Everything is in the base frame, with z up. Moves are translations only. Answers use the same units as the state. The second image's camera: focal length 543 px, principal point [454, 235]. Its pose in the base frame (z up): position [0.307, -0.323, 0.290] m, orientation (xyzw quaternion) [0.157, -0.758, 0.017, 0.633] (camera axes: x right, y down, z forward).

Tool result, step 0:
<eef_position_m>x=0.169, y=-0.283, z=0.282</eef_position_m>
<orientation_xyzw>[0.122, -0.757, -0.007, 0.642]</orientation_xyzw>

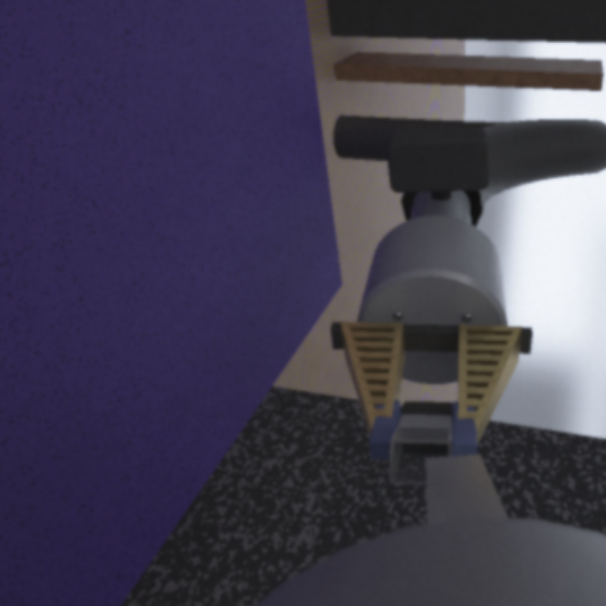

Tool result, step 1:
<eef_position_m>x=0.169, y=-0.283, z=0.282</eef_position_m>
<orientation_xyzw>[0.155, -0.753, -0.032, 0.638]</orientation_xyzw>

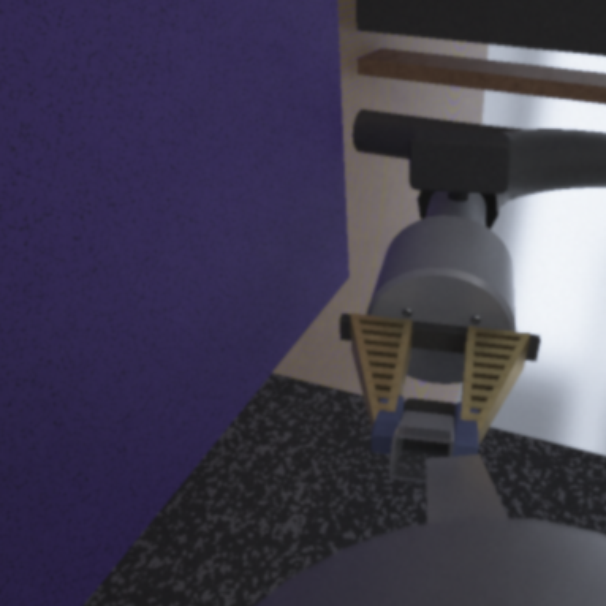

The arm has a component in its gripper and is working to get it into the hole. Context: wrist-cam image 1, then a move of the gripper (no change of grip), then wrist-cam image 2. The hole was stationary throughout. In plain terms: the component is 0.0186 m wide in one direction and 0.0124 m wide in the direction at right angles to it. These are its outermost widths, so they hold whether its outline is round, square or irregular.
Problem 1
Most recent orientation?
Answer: [0.155, -0.753, -0.032, 0.638]
